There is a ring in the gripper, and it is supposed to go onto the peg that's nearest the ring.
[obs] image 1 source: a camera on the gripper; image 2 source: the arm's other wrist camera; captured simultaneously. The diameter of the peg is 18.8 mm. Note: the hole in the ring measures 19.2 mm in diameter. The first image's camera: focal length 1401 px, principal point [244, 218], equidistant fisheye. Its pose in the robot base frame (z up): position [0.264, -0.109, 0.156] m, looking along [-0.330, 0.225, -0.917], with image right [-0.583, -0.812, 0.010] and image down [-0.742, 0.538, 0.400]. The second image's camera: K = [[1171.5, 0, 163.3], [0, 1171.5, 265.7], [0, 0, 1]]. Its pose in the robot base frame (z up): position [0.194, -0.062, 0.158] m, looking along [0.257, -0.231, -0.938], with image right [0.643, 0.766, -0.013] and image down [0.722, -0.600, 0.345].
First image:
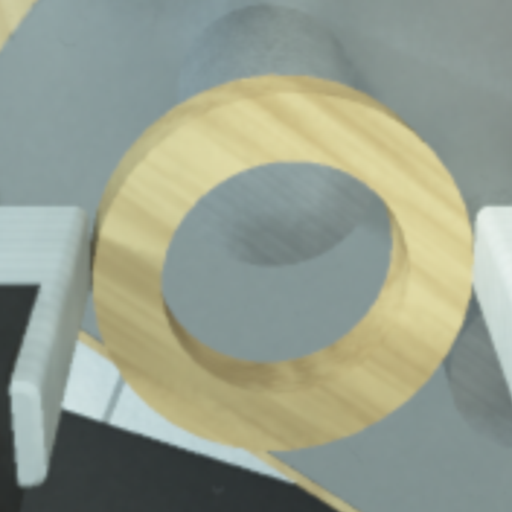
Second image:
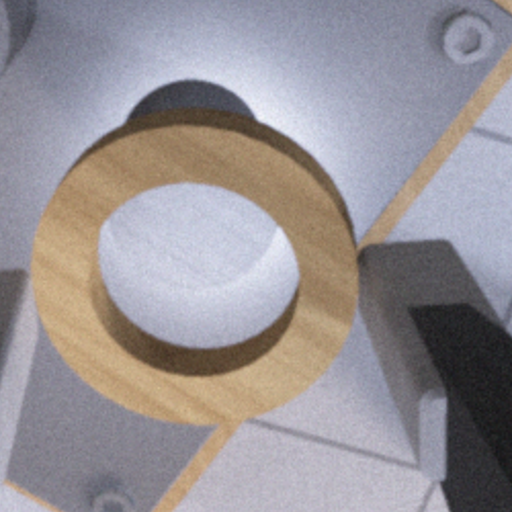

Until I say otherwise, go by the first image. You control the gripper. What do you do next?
Tilt the ring's rear end 7 degrees to the left and 3 degrees further from the camera, pivoting on its leading end. Then push it straight on.
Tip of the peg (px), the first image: [273, 173]
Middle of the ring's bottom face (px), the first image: [275, 253]
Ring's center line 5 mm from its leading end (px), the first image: [285, 277]
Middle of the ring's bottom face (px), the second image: [198, 258]
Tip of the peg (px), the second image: [193, 209]
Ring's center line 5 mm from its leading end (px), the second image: [193, 280]
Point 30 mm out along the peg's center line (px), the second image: [197, 316]
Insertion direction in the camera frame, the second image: [0.01, -0.35, 0.94]
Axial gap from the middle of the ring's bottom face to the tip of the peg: 16.5 mm
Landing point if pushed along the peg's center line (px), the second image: [196, 205]
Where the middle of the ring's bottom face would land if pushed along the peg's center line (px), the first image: [269, 176]
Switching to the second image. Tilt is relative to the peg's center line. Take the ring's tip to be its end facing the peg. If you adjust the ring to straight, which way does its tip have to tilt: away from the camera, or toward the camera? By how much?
Away from the camera, 4 degrees
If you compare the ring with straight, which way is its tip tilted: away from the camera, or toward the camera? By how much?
Toward the camera, 4 degrees
